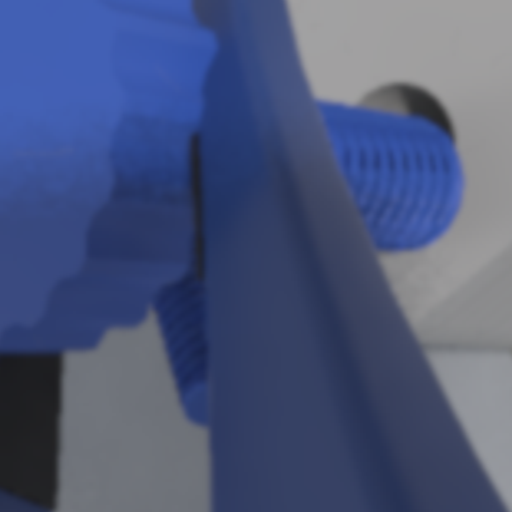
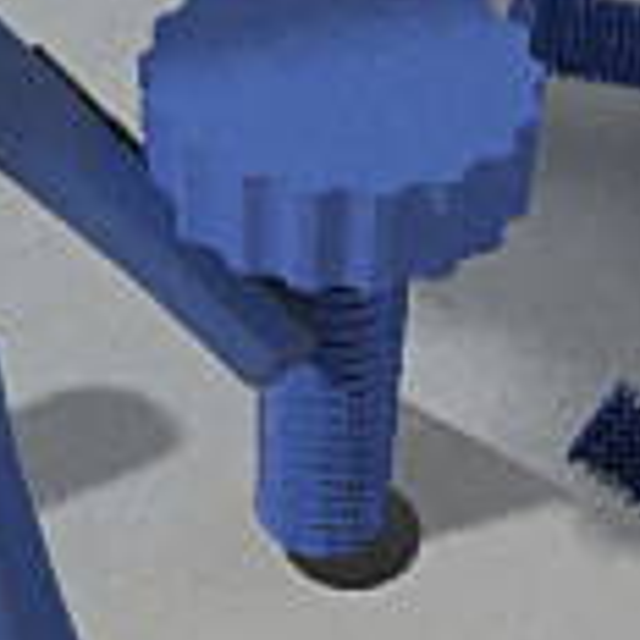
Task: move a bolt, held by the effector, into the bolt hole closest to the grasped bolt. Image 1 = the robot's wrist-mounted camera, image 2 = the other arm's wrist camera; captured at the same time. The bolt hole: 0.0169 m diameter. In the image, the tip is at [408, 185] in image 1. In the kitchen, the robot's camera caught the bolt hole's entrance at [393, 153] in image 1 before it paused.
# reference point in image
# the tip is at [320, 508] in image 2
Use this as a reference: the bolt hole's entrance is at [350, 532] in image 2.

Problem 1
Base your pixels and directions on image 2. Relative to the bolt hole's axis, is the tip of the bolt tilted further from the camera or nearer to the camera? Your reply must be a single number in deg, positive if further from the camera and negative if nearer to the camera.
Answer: -2

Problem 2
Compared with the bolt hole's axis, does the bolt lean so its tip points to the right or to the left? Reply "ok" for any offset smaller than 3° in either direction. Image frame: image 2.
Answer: ok

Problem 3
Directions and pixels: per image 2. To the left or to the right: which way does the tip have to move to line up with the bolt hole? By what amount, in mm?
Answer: 4 mm right

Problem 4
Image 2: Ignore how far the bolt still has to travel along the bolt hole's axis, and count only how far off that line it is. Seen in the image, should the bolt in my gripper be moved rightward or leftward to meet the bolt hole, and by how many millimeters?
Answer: Rightward, 4 mm

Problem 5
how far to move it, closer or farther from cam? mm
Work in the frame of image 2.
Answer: closer, 3 mm

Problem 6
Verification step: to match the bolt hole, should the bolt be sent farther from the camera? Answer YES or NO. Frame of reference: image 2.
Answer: NO
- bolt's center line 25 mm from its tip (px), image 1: [268, 166]
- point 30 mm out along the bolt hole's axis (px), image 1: [229, 116]
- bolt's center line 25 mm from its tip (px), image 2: [330, 359]
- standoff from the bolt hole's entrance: 0 mm
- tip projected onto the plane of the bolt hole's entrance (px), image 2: [320, 511]
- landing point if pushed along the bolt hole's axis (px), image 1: [411, 185]

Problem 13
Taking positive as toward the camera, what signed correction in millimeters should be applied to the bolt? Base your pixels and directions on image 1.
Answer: -3 mm

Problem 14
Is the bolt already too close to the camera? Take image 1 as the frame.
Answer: Yes
